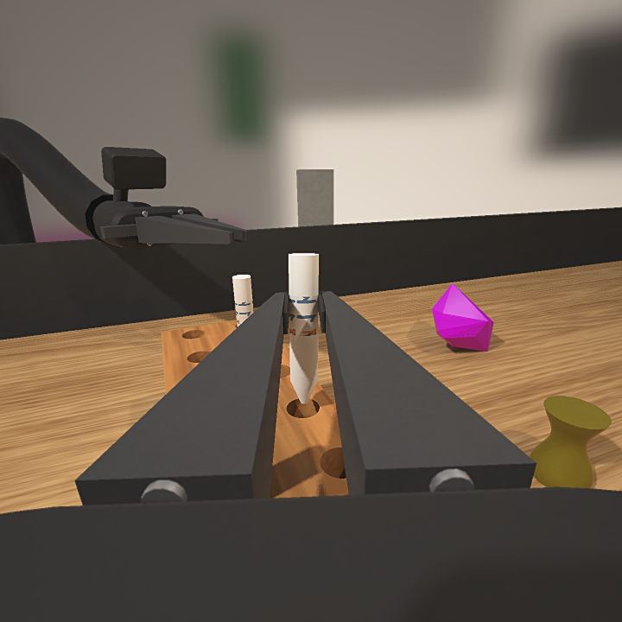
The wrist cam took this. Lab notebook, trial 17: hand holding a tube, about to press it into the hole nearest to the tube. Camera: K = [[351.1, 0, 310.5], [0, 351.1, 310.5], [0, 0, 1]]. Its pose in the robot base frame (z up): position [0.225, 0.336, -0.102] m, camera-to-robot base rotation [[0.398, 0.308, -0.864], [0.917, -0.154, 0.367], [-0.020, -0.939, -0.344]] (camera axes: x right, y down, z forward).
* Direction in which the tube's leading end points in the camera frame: [0.00, 0.97, 0.22]
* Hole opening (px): x=303, y=407

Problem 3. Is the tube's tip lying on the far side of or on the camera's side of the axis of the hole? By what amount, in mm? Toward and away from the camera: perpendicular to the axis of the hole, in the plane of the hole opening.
1 mm to the camera's side
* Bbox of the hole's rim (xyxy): [286, 398, 319, 418]

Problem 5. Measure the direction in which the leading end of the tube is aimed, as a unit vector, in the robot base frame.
[0.11, -0.07, -0.99]
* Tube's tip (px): x=304, y=402

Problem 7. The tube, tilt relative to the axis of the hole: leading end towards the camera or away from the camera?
Towards

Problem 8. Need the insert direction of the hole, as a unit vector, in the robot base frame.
[0.00, 0.00, -1.00]

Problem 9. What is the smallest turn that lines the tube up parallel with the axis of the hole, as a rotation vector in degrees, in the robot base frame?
[4, 6, 0]
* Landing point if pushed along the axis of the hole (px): x=304, y=409

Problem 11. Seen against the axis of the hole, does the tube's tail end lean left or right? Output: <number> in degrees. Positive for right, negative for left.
1.4

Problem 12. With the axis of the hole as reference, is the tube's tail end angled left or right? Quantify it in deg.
1.4° right
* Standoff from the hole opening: 4 mm
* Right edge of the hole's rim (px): x=319, y=407
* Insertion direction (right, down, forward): [0.02, 0.94, 0.34]
